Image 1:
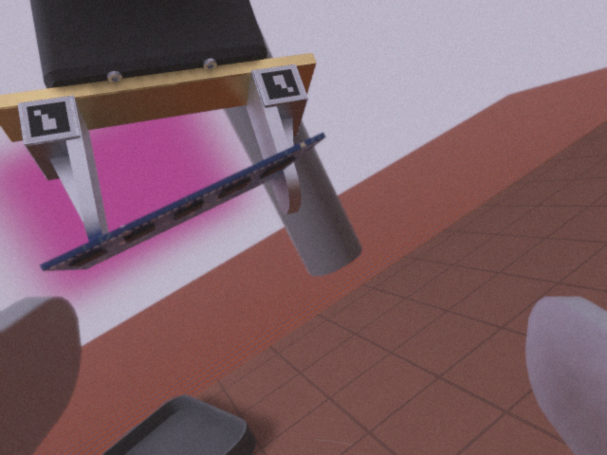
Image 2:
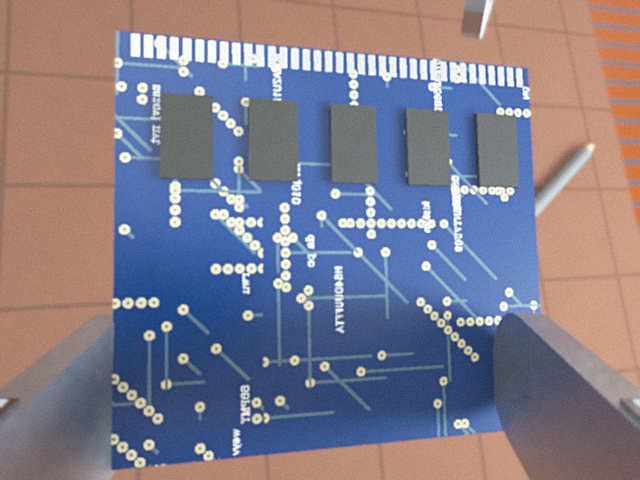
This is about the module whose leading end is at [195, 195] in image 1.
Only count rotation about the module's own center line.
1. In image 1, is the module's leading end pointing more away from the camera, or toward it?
Toward
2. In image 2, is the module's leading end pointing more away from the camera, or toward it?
Away
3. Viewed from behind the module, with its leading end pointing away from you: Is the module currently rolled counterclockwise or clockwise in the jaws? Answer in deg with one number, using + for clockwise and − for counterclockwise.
14
